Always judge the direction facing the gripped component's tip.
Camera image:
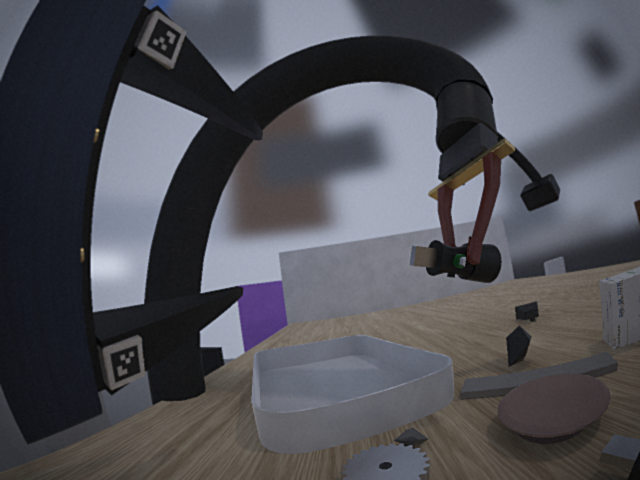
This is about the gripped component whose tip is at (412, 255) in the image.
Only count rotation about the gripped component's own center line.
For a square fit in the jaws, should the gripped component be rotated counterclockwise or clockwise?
counterclockwise
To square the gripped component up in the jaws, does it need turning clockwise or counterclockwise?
counterclockwise
